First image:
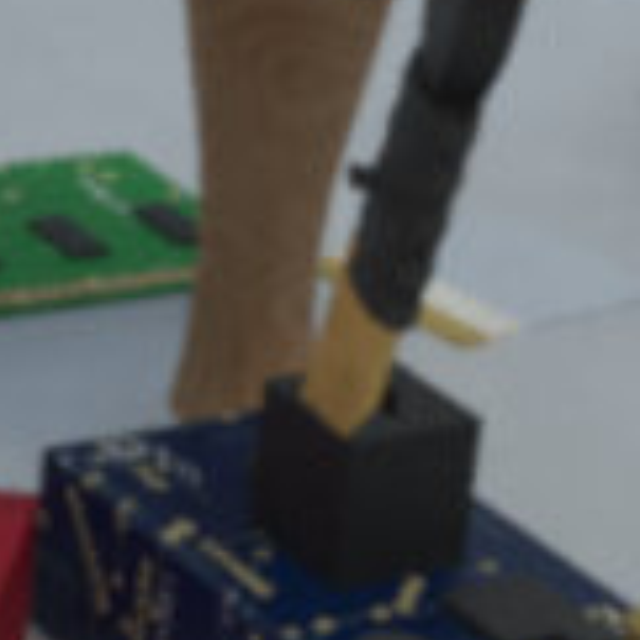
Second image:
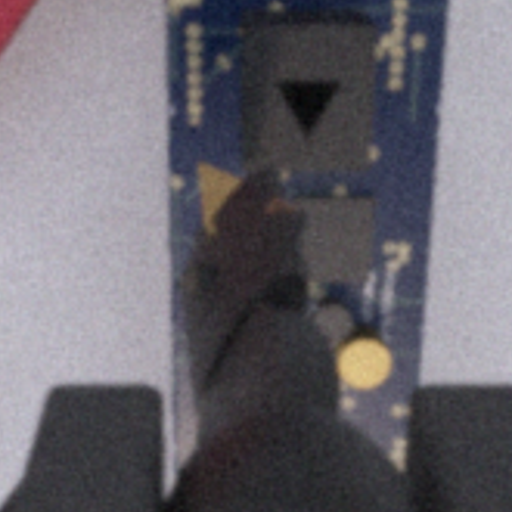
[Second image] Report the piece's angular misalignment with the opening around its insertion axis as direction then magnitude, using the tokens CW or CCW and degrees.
CW 25
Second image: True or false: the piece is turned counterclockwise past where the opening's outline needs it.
False
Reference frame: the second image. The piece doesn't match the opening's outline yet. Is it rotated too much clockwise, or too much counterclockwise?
It's rotated too much clockwise.
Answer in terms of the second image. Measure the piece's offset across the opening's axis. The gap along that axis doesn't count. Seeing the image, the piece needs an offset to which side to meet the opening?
The right
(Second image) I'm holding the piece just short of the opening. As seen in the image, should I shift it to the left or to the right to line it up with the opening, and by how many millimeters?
To the right, 9.2 mm
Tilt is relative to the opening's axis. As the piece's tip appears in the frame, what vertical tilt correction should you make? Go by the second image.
Tip tilted down
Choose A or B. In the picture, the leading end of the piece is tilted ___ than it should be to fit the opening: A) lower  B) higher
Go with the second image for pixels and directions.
B
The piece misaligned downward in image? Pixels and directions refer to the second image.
Yes
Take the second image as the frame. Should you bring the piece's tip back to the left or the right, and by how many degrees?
The right, 5°
